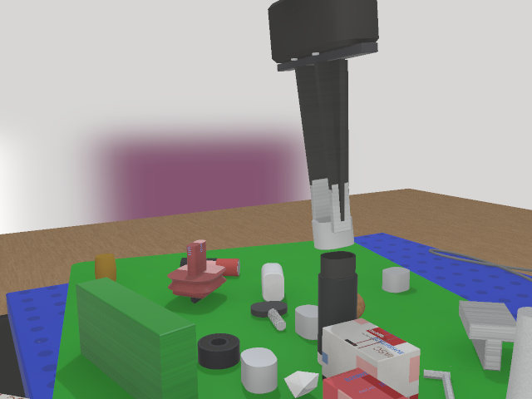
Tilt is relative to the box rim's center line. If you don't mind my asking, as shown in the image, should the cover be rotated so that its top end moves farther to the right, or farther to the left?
Its top end should move 6° farther to the right.
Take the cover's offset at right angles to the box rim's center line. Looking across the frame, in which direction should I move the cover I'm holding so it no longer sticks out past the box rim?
To the right.
